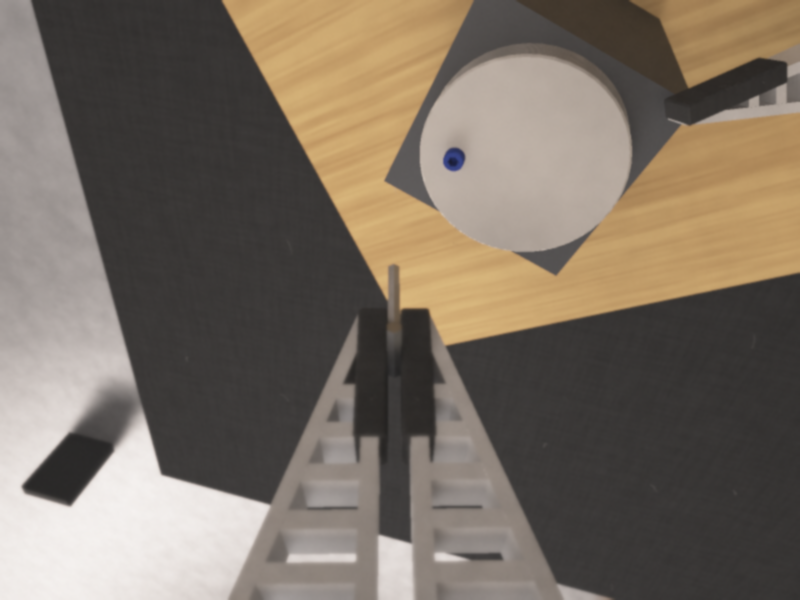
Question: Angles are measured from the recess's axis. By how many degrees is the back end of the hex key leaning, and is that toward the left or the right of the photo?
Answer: 15.5°, toward the right.
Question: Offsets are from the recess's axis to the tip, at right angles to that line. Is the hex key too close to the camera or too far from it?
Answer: Too close
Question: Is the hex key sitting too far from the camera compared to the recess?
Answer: No
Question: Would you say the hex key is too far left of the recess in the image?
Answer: Yes
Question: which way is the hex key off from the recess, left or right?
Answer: left
